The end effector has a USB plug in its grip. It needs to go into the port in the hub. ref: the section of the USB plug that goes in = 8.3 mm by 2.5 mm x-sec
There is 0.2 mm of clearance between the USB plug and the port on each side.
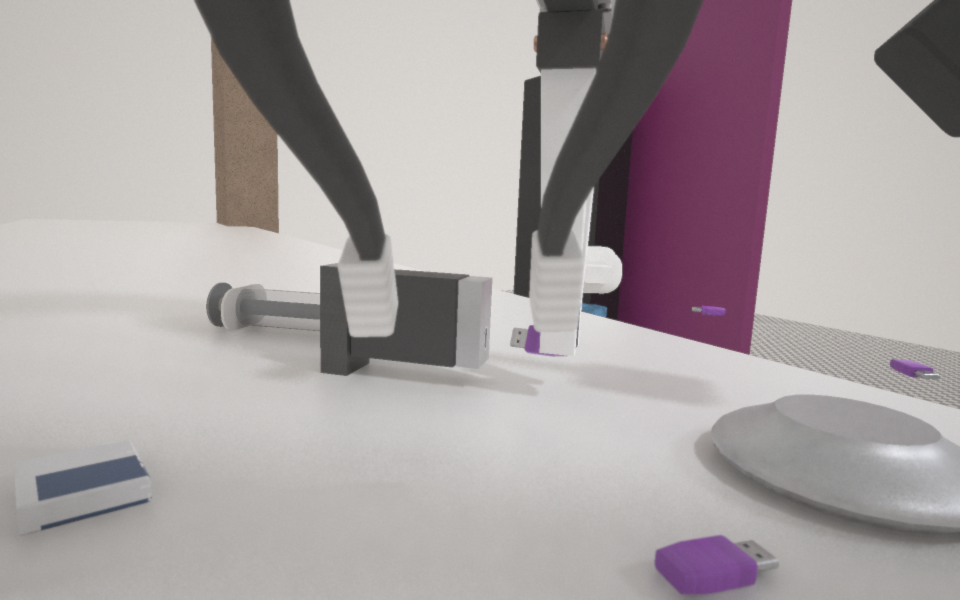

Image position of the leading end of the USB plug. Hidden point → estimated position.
(512, 336)

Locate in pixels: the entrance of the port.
(485, 338)

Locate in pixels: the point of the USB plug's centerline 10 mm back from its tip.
(535, 339)

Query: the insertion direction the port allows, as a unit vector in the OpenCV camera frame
[-0.97, -0.08, 0.24]

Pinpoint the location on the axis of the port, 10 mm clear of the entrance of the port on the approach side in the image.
(508, 340)

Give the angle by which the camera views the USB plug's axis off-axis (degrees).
71

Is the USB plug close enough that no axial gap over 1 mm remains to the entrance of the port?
No

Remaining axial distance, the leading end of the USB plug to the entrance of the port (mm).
11 mm

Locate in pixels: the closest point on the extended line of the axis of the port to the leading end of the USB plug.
(512, 340)

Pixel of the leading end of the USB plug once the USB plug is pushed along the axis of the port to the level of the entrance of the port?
(485, 334)

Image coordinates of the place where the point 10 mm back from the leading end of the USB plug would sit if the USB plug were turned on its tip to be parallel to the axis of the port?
(535, 339)

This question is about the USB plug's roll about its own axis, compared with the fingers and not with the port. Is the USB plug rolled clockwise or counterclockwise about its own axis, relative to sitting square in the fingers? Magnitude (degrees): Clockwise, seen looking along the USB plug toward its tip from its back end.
26° clockwise

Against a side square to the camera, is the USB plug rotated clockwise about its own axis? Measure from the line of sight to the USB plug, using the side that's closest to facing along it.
Yes

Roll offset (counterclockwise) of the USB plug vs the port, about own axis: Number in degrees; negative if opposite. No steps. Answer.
-26

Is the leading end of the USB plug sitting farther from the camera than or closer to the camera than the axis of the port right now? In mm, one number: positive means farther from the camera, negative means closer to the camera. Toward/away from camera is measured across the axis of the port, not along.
0

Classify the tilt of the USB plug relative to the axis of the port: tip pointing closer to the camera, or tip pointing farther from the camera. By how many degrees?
8° farther

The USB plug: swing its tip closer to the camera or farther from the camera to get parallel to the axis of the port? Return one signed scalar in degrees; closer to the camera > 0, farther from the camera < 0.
8

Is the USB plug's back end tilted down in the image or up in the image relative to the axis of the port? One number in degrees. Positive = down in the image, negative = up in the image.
2
